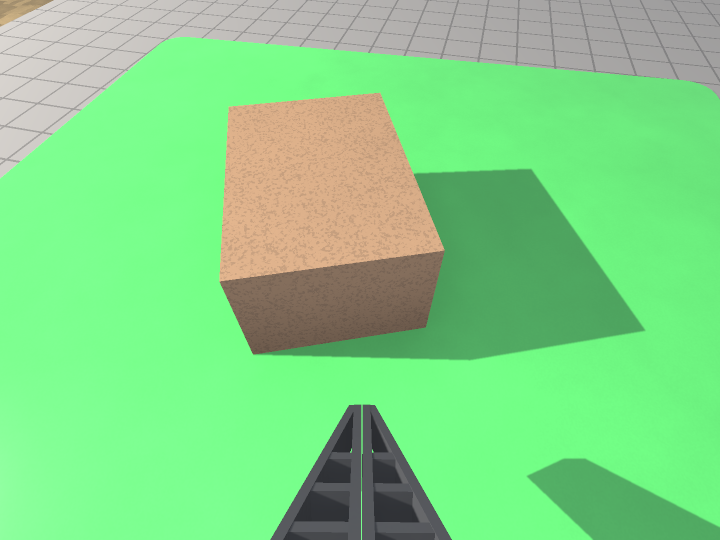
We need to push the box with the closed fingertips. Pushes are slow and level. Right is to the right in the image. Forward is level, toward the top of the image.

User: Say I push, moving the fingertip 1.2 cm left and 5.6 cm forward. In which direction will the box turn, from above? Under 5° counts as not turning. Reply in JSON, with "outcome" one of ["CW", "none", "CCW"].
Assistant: {"outcome": "none"}

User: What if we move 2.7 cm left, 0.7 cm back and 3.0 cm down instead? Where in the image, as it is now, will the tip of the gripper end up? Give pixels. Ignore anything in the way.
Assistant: [277, 472]

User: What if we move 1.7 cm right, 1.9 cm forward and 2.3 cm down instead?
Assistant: [410, 385]

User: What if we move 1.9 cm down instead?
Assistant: [361, 440]

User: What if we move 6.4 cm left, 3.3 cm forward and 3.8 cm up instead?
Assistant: [105, 235]
